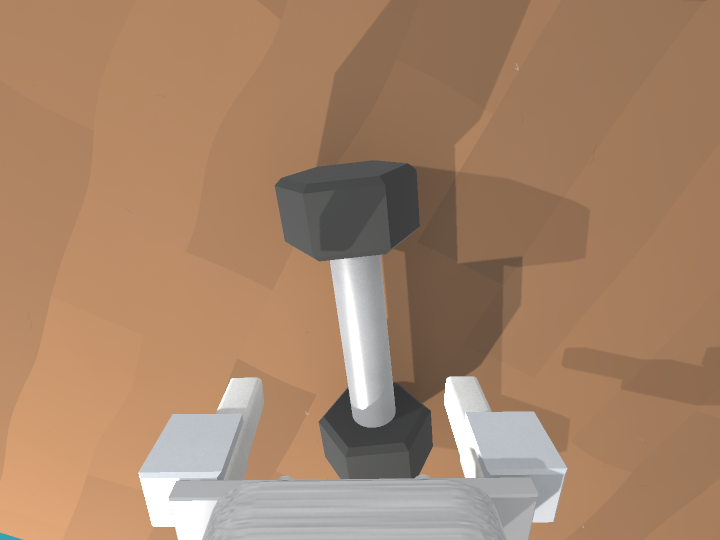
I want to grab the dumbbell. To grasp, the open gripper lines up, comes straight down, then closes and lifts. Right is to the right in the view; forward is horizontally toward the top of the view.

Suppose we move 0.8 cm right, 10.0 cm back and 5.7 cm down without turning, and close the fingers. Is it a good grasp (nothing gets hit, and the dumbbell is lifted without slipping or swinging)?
No

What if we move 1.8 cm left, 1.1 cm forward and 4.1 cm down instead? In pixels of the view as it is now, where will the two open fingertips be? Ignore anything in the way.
[239, 313] and [387, 313]

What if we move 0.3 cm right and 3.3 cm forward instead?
[265, 313] and [461, 312]

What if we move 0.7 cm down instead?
[267, 379] and [440, 378]
